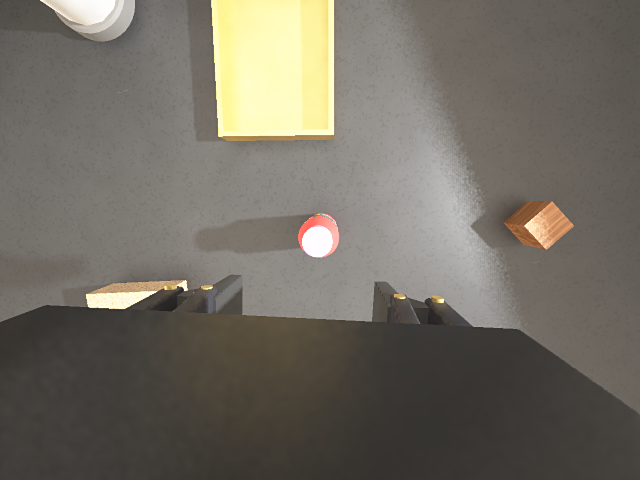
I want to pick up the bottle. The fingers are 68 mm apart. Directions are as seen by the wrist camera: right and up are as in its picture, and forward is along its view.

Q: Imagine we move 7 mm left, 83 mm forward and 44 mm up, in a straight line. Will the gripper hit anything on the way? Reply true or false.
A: false

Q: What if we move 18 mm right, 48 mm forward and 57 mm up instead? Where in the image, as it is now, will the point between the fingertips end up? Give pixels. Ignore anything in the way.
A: (337, 201)

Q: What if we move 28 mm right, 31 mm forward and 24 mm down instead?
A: (353, 325)
